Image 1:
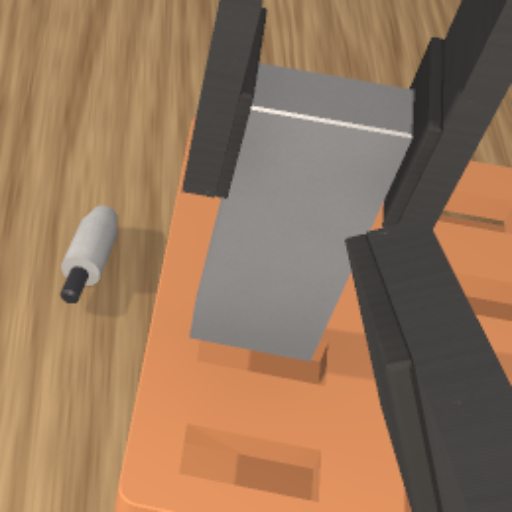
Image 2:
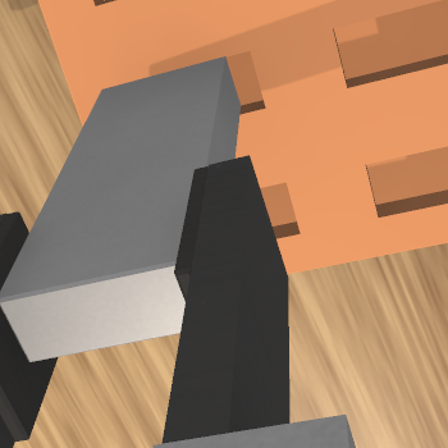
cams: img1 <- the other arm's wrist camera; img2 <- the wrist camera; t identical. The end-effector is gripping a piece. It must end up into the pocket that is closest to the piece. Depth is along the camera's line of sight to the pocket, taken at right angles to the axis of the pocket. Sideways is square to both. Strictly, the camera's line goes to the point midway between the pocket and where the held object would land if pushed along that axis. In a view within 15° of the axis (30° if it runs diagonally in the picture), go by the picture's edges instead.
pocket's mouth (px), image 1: (263, 351)
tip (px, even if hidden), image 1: (251, 330)
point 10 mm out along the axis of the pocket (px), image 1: (271, 324)
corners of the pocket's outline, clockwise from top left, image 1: (203, 318), (327, 342), (325, 386), (197, 360)
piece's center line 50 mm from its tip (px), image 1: (298, 196)
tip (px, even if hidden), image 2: (171, 96)
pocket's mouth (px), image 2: (193, 96)
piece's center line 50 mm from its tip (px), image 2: (136, 212)
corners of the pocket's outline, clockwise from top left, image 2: (121, 84), (249, 50), (265, 108), (139, 139)
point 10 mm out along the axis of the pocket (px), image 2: (186, 109)
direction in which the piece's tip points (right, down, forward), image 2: [0.10, -0.48, 0.87]
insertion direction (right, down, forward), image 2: [0.14, -0.36, 0.92]
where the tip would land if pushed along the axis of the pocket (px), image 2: (174, 91)
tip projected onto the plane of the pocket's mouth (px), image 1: (248, 341)

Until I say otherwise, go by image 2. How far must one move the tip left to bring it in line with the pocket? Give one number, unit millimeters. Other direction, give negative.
-4

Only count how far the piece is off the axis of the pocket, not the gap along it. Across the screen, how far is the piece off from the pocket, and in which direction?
4 mm to the left

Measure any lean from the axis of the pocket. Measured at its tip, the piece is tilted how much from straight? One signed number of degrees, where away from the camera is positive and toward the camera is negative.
-5°

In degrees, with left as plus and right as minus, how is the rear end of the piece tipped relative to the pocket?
-6°

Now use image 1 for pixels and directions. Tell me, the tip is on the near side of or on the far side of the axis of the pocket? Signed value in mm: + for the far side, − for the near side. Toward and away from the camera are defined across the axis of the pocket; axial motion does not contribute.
2
